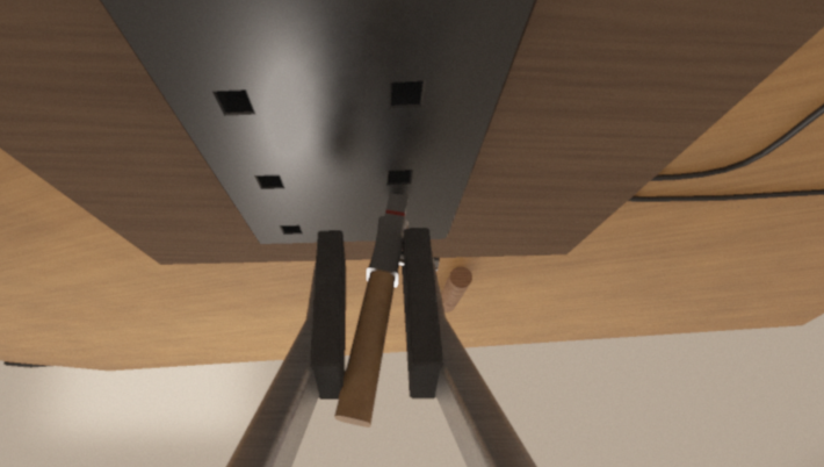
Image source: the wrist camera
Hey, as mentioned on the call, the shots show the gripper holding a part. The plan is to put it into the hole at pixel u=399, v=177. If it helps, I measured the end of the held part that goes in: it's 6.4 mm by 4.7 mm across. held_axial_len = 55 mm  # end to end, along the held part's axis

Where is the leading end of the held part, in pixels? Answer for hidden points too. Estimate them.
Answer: (398, 201)

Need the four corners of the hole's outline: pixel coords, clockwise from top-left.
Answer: (388, 171), (411, 170), (409, 183), (387, 184)

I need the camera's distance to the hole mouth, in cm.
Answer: 12.6 cm

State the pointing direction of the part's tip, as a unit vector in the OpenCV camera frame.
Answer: [0.22, -0.90, 0.38]

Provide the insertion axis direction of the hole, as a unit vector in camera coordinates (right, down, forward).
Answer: [0.00, -0.96, 0.27]

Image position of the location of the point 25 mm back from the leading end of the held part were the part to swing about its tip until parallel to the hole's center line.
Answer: (401, 298)

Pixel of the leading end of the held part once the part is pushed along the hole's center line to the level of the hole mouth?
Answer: (398, 197)

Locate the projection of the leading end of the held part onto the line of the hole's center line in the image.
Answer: (399, 181)

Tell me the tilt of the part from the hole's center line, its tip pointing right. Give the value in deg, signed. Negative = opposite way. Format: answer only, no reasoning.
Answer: 12

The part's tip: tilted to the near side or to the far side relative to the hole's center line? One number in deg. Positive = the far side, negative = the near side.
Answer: 9

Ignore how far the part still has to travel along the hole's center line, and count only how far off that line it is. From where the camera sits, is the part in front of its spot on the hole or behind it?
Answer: behind
